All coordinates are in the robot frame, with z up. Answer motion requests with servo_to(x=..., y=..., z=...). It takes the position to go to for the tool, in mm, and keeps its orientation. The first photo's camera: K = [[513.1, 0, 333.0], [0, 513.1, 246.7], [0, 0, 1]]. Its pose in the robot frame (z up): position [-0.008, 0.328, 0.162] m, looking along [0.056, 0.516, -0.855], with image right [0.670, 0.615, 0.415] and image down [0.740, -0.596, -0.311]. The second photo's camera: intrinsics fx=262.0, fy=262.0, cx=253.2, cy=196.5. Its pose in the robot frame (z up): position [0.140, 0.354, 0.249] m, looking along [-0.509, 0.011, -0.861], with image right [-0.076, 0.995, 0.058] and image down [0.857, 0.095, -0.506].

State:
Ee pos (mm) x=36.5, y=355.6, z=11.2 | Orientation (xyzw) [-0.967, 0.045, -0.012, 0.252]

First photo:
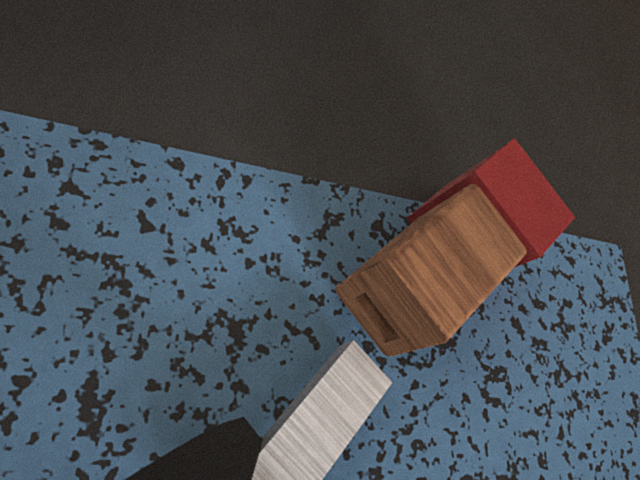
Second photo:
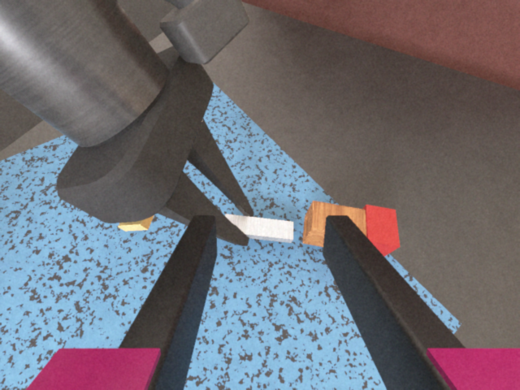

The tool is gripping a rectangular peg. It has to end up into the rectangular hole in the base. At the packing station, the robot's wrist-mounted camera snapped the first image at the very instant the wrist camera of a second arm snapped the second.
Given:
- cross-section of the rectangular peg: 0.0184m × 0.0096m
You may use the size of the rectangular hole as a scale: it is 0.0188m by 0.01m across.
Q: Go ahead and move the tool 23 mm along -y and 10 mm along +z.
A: servo_to(x=36.5, y=332.6, z=21.2)
